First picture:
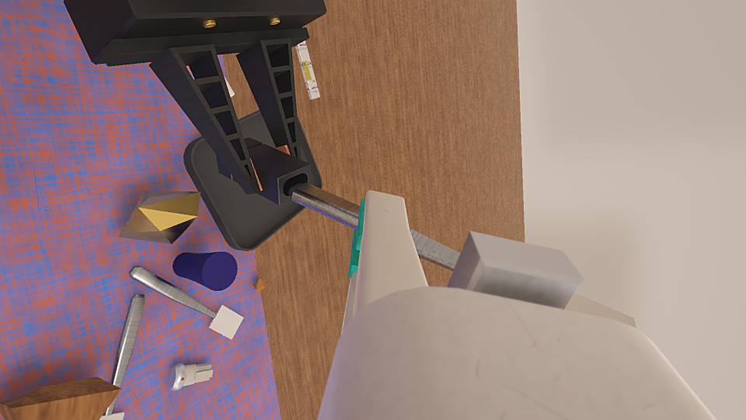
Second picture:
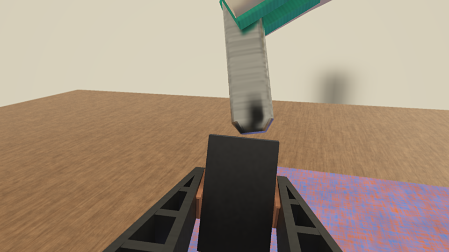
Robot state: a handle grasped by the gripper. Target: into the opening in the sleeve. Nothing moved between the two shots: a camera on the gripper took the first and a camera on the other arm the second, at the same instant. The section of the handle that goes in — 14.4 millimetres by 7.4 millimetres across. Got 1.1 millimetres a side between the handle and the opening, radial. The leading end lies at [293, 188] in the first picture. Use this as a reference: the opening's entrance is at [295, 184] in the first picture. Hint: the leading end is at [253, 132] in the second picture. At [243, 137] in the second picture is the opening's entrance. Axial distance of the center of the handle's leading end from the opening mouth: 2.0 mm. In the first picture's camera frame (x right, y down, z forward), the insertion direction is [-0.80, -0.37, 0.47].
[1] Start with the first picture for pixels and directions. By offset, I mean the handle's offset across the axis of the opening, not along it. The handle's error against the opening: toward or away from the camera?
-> Toward

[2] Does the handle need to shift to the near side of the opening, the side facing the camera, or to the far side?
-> far

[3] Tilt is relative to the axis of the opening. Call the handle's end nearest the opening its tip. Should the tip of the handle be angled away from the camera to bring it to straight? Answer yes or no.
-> yes

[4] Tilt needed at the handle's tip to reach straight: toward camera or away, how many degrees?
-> Away, 12°

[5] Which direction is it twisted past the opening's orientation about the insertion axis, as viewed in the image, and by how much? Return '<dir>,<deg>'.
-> clockwise,8
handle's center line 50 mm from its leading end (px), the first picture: [384, 229]
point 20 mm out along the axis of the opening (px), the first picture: [325, 198]
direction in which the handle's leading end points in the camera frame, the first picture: [-0.88, -0.38, 0.28]
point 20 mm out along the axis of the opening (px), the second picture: [249, 79]
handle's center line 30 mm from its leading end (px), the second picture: [245, 50]
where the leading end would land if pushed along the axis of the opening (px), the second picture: [252, 138]
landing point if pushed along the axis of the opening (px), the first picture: [291, 187]

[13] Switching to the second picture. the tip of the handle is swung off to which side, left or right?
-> right

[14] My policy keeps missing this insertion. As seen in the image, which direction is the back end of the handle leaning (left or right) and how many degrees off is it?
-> Left, 10 degrees
